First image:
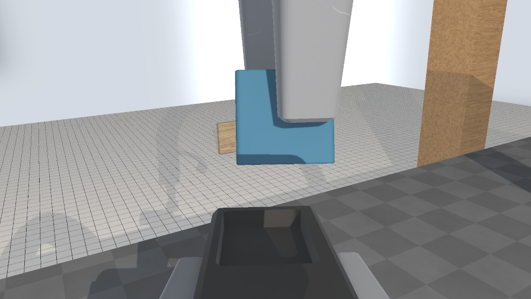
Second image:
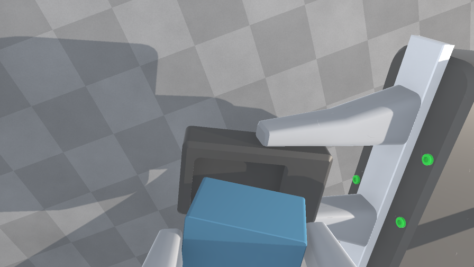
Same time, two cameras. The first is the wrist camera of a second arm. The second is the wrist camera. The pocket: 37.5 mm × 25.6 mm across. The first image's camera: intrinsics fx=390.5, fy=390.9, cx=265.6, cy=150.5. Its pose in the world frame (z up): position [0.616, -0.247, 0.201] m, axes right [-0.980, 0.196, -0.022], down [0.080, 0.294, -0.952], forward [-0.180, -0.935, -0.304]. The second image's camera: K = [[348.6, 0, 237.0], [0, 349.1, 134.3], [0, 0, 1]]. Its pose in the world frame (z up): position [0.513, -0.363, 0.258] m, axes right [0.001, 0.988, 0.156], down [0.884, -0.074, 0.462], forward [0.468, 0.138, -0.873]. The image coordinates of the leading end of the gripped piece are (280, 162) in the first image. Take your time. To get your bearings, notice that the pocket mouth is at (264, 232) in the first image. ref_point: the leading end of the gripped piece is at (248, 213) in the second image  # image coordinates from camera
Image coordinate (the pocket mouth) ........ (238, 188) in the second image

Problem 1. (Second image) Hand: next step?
Tilt the gripped piece's back end 12° to the right and 3° further from the camera, pivoting on its leading end. Shift the gripped piece 3 mm to the left and 4 mm further from the camera. Then guide it straight in.
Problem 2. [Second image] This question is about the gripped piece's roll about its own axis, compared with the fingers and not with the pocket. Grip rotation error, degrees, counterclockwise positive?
-9°
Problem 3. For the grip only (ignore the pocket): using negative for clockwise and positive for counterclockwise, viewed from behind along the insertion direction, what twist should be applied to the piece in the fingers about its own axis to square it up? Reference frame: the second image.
9°
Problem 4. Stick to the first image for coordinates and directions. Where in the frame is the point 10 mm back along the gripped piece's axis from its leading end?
(279, 125)
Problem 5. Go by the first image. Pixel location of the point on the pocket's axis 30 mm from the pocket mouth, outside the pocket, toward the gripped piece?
(263, 129)
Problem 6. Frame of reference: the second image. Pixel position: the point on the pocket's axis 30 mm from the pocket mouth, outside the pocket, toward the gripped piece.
(243, 241)
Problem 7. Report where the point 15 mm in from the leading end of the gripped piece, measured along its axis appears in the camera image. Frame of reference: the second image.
(242, 243)
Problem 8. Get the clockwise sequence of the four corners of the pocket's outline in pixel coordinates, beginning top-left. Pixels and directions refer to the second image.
(194, 157), (289, 165), (277, 217), (189, 210)
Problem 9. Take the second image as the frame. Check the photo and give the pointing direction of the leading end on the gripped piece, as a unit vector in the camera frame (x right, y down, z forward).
[0.15, -0.40, 0.90]
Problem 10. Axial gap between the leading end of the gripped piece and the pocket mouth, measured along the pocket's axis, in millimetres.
21 mm
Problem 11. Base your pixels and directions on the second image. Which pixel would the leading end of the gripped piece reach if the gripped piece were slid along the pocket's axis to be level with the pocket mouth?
(244, 180)
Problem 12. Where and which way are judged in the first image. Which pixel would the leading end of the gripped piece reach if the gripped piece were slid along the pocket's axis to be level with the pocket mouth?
(280, 235)
